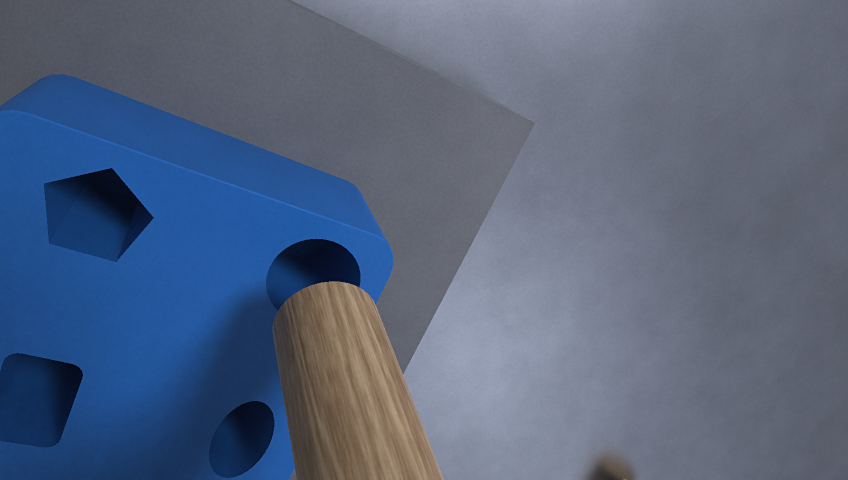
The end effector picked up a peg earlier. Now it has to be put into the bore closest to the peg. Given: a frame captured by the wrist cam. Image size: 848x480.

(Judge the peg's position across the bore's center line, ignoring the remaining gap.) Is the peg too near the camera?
Yes
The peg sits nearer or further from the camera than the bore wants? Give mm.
Nearer, 0.8 mm.
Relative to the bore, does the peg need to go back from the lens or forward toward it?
Back from the lens, 0.8 mm.
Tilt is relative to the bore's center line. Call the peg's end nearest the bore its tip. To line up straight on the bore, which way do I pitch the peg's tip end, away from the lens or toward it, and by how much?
Away from the lens, 8°
